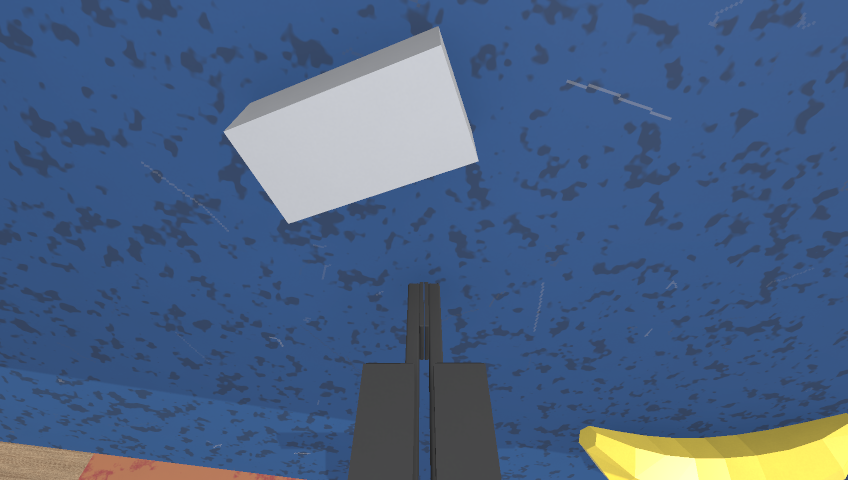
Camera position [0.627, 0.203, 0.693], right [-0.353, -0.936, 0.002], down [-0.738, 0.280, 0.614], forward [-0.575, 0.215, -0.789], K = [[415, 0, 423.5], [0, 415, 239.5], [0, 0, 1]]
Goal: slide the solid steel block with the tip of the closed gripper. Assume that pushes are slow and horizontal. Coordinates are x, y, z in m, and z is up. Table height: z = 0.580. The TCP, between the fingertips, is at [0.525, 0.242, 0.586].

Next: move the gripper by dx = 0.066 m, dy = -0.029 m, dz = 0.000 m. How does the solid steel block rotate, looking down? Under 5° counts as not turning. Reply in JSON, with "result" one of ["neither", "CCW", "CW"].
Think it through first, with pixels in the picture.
The push goes from [424, 299] to [439, 101].
In the picture, it goes mostly up.
The center of mass is at [358, 130]. Projected to the push's height, it's at [360, 126].
The push's line passes right of the center of mass.
Pushing up, right of the center of mass, turns it counterclockwise.
Answer: {"result": "CCW"}

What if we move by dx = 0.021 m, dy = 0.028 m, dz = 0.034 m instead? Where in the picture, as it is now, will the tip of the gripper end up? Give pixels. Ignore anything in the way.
[306, 362]

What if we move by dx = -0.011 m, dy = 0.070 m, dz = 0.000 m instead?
[276, 357]
